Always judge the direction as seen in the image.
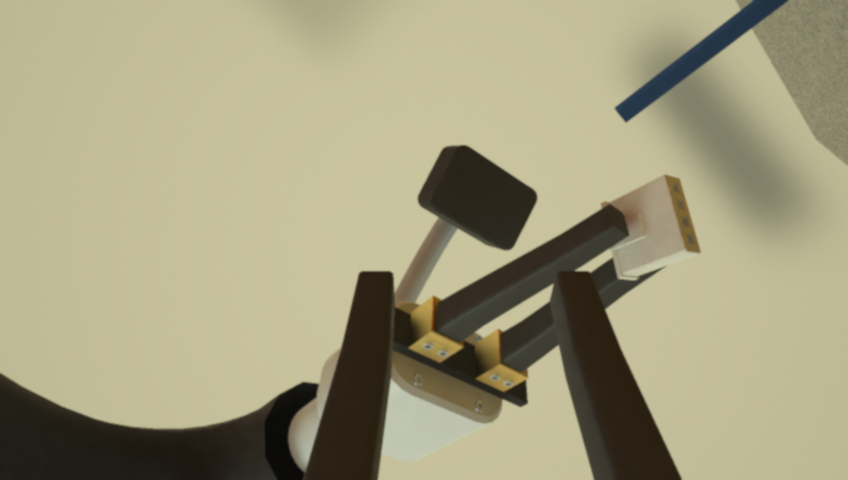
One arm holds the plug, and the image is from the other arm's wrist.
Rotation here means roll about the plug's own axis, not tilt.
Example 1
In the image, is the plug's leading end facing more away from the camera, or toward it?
Toward
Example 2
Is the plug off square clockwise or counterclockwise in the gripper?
Counterclockwise
